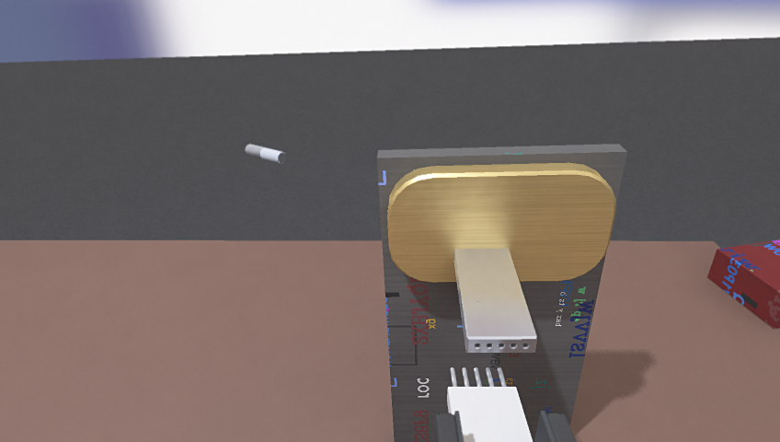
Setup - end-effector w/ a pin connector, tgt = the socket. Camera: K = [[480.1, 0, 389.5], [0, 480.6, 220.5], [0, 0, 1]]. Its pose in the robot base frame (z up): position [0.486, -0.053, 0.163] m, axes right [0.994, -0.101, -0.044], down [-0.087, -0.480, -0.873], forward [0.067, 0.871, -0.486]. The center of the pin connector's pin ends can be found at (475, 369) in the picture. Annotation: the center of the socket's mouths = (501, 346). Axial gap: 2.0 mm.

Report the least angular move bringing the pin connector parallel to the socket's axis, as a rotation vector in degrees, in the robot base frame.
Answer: [2, 0, -2]
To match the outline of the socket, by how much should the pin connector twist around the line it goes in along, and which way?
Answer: Anticlockwise, 2.5°.
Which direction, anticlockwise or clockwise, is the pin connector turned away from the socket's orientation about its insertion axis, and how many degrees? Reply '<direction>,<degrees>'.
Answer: clockwise,2.5
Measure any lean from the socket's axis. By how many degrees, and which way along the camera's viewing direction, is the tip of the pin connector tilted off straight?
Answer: 1.6° away from the camera
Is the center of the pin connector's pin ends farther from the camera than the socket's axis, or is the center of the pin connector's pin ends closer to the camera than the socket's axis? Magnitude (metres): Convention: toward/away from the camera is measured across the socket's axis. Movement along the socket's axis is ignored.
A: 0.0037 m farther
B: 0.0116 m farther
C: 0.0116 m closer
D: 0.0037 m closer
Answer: A
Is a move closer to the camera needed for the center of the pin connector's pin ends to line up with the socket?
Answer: yes
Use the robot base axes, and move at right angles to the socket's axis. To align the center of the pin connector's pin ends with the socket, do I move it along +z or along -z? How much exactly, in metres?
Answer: 0.0048 m +z
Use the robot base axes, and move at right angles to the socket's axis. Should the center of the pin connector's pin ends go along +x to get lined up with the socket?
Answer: yes
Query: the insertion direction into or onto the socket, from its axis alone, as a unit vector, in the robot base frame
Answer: [0.14, 0.99, 0.00]
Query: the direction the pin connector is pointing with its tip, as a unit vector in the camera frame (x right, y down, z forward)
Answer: [0.00, -0.45, 0.89]
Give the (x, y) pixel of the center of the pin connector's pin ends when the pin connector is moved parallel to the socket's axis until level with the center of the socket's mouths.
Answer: (474, 362)
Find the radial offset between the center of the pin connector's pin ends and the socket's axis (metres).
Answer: 0.0072
